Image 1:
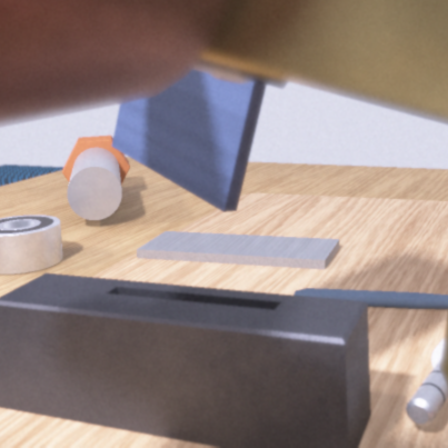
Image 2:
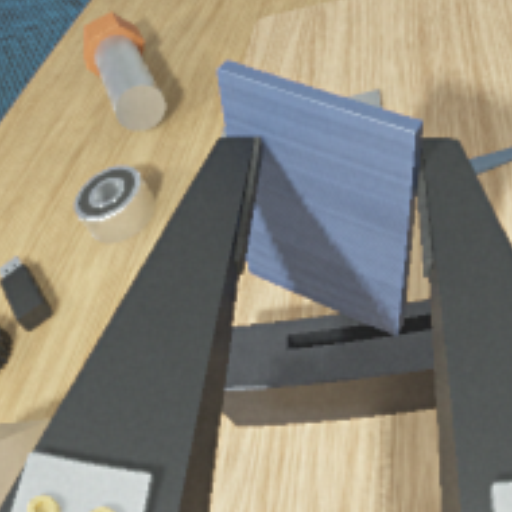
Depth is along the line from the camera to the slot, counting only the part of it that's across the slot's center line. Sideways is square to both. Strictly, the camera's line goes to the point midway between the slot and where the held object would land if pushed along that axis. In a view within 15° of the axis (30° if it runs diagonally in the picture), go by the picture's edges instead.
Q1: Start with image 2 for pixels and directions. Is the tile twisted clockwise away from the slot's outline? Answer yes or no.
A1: Yes
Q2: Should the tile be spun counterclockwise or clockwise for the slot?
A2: Counterclockwise
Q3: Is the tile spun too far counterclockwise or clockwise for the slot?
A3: Clockwise
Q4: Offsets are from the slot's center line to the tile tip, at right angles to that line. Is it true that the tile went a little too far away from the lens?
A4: No
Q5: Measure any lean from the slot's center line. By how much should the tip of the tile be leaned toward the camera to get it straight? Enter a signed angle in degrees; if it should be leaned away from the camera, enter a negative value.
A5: 7°
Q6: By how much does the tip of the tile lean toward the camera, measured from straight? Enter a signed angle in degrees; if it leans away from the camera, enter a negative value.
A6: -7°
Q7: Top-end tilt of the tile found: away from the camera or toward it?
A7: The top end is tilted 7° toward the camera.
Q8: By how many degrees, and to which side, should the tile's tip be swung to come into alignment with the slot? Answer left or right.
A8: 15 degrees, right
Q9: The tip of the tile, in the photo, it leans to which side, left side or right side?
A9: left
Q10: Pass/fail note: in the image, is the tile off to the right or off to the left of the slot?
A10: Off to the left
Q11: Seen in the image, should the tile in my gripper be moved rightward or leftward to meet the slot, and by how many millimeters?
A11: Rightward, 3.6 mm
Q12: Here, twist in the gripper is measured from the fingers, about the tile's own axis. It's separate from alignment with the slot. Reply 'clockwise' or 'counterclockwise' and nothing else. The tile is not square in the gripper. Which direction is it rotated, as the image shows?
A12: clockwise
